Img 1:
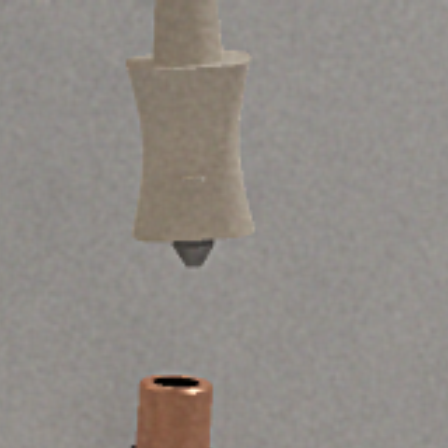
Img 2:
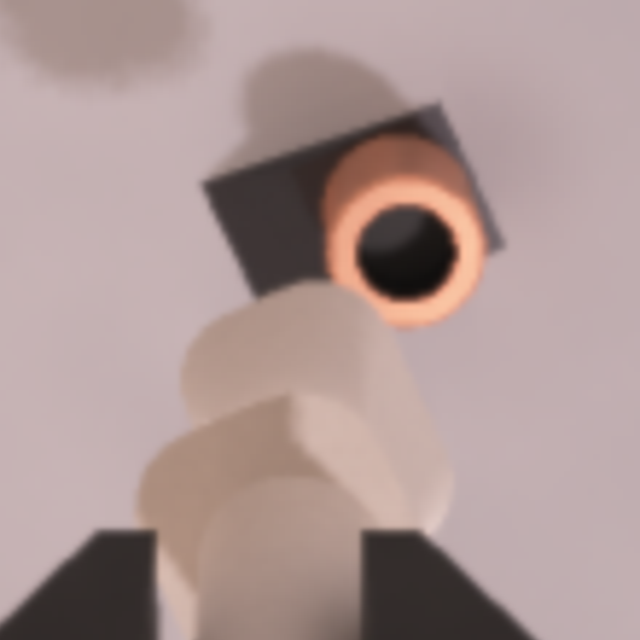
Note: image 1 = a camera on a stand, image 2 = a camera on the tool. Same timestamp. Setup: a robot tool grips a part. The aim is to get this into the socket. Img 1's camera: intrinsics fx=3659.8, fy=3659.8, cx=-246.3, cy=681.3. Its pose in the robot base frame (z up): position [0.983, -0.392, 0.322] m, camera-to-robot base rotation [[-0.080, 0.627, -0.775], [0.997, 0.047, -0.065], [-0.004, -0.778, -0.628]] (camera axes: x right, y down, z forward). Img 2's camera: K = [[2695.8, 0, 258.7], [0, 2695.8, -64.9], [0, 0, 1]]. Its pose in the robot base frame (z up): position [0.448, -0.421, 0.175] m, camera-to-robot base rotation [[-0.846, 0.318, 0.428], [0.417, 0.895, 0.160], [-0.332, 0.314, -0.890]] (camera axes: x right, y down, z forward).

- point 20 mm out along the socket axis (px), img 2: (424, 347)
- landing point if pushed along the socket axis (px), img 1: (186, 393)
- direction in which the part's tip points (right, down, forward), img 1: [0.07, 0.94, 0.32]
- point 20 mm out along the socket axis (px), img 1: (184, 249)

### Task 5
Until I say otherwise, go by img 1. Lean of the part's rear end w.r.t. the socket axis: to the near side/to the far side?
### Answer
near side

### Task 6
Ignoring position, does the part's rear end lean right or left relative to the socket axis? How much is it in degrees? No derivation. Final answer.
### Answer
left, 5 deg

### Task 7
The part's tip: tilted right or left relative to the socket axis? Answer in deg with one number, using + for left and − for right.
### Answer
-5
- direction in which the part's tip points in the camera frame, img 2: [0.07, -0.10, 0.99]
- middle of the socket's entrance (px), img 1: (176, 382)
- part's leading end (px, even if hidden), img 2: (320, 408)
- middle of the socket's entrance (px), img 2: (406, 253)
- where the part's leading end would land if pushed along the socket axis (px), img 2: (314, 312)

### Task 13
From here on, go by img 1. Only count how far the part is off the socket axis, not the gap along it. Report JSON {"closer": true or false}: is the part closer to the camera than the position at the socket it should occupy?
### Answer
{"closer": true}

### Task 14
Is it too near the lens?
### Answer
Yes
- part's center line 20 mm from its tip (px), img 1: (189, 129)
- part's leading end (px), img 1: (194, 265)
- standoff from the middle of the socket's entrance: 1.91 cm
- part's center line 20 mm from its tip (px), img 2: (304, 509)

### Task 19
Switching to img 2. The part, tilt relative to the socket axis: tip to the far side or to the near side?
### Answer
far side
